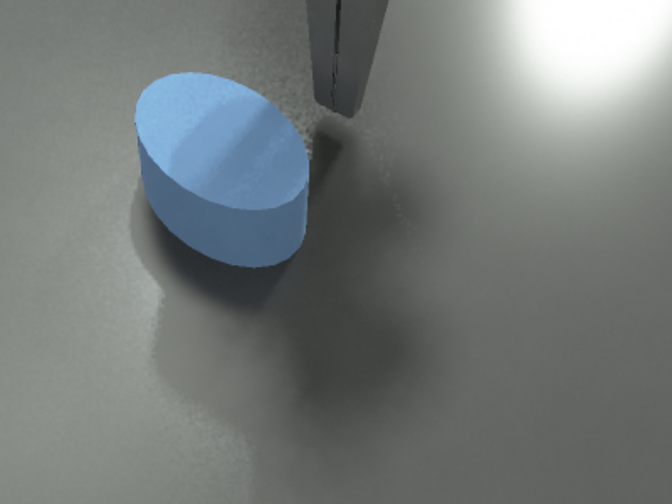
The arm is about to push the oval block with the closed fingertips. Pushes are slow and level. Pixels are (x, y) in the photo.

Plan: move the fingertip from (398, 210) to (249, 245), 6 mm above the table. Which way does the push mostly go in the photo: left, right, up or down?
left

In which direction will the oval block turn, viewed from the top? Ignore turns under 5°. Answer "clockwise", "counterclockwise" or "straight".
clockwise
